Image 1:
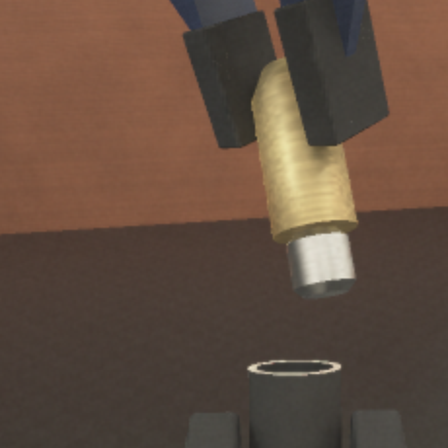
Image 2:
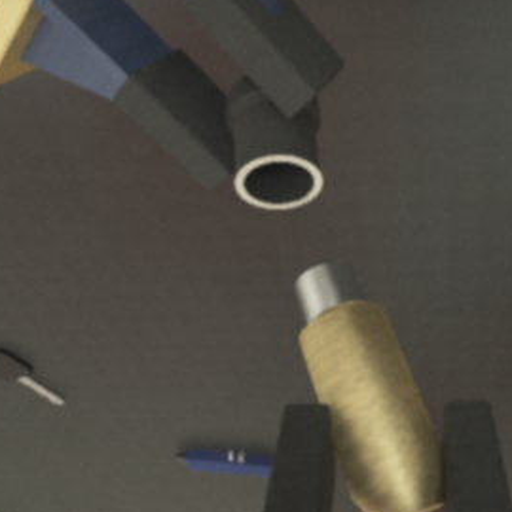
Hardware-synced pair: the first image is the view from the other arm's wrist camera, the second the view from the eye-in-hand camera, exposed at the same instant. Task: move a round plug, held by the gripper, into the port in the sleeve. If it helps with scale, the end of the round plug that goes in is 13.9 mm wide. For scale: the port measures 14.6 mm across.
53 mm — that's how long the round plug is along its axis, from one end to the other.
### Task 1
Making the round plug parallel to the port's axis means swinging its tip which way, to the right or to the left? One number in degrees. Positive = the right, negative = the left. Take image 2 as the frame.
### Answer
12
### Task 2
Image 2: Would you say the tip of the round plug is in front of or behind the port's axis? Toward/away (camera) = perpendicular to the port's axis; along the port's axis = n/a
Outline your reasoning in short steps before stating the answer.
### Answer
Image 2: tip at (322, 271), port at (279, 183)
Image 1: tip at (326, 294), port at (294, 367)
Let g be the gap along the axis, d the offset away from image 2's camera, and s the offset to the right in image 2
s ≈ 7.2 mm
In image 2 it looks 19.7 mm out along the axis: 0.79 g + 0.61 d - 0.02 s = 19.7
In image 1 it looks 7.0 mm across the axis (right is positive): 0.75 d - 0.66 s = 7.0
Solving: g = 13.0 mm, d = 15.7 mm
Answer: Behind
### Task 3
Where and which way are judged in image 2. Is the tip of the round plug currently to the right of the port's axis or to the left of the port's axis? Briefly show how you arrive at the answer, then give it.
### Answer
Tip at (322, 271), port at (279, 183)
Gap along the axis ≈ 13.0 mm
Pushed straight in, it lands at (317, 223)
Its miss has a component of 33.4 px to the right
Scale that way ≈ 4.62 px/mm
Offset = 33.4 / 4.62 = 7.2 mm
Answer: Right
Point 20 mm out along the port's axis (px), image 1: (293, 260)
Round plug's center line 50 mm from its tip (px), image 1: (289, 83)
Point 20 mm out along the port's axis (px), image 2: (286, 268)
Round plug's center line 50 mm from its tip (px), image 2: (406, 498)
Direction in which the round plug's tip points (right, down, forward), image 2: [-0.37, -0.82, 0.44]
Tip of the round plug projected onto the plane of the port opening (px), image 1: (327, 355)
